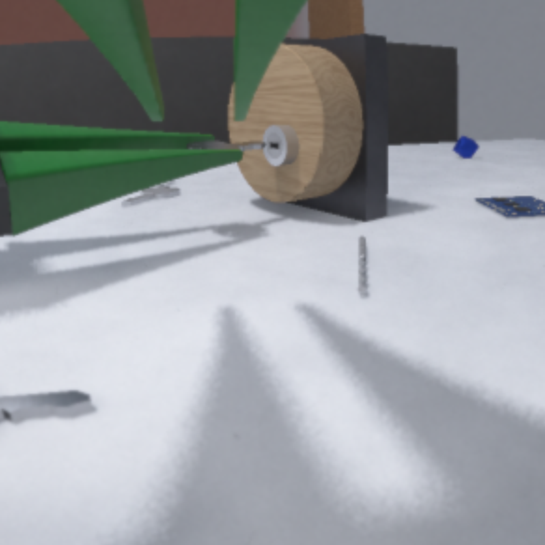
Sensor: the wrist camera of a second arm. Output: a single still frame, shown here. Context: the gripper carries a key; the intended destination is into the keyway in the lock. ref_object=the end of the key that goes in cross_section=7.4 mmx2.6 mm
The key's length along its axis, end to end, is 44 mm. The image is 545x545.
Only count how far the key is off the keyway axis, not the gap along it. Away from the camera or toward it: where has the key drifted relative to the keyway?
Away from it

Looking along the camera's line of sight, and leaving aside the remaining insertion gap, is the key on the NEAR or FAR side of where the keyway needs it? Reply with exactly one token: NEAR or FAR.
FAR

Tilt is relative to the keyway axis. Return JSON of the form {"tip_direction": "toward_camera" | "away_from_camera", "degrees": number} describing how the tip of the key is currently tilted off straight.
{"tip_direction": "away_from_camera", "degrees": 10}
